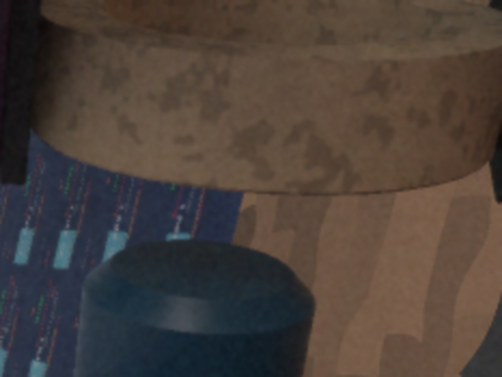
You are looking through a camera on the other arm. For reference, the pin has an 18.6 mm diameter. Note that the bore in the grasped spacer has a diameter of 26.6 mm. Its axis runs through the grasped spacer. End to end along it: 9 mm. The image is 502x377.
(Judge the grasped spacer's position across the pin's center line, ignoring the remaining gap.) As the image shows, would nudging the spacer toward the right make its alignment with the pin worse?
Yes
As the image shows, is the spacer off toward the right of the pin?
Yes
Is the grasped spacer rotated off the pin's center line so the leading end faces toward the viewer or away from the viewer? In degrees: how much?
0°
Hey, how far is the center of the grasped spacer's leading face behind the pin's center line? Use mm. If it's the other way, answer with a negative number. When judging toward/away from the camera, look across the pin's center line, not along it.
+9.1
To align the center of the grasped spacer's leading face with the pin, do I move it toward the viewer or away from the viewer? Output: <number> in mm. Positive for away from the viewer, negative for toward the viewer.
-9.1
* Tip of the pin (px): [201, 268]
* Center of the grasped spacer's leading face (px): [252, 131]
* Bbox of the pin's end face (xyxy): [110, 239, 293, 299]
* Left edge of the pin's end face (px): [111, 259]
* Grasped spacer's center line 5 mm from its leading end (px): [261, 69]
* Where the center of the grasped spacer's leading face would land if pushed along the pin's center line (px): [236, 236]
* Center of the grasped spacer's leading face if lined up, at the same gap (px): [216, 157]
